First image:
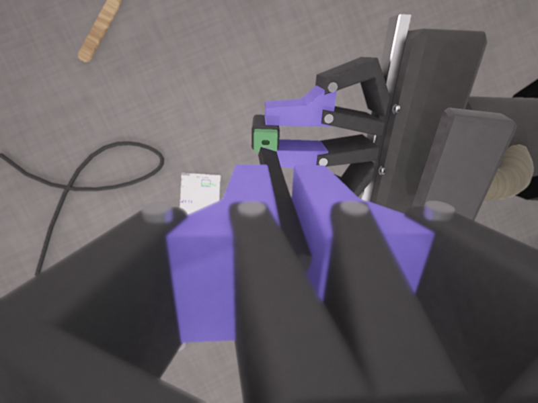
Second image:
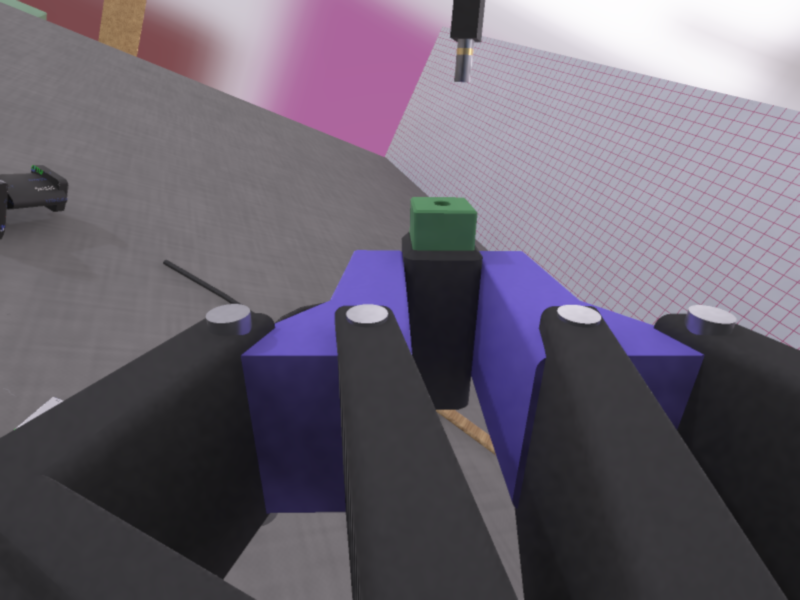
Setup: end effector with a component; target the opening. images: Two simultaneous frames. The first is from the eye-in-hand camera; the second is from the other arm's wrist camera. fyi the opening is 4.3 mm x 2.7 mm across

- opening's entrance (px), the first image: (265, 142)
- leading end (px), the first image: (266, 149)
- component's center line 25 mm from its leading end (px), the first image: (271, 168)
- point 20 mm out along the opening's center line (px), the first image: (266, 155)
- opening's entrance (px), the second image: (442, 203)
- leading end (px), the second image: (462, 82)
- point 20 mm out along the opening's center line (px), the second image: (449, 72)
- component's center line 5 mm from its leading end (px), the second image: (465, 44)
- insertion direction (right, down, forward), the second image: [-0.01, 0.92, 0.40]
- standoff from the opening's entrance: 19 mm
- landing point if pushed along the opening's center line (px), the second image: (454, 203)
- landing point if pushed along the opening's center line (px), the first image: (265, 138)
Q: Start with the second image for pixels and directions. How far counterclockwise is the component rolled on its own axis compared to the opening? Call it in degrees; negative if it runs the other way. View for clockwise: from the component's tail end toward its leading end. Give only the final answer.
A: -16
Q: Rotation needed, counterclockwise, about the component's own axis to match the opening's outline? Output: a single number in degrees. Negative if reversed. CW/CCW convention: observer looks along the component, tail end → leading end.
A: +16
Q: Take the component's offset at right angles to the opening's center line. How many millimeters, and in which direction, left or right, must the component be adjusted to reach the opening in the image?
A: 2 mm, left
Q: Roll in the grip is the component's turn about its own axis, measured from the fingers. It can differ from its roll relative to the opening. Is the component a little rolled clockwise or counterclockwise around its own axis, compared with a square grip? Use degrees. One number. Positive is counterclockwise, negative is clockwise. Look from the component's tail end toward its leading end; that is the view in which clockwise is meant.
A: -16
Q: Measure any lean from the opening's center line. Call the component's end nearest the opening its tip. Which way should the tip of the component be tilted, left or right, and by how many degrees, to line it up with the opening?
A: Right, 2 degrees
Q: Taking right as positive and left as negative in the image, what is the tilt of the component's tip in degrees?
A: -2°
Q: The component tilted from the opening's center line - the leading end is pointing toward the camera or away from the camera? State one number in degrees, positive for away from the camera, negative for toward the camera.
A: +3
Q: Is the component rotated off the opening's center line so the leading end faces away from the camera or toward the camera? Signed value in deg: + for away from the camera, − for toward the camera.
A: +3
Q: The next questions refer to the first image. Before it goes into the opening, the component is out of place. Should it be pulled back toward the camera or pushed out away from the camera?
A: Pushed out
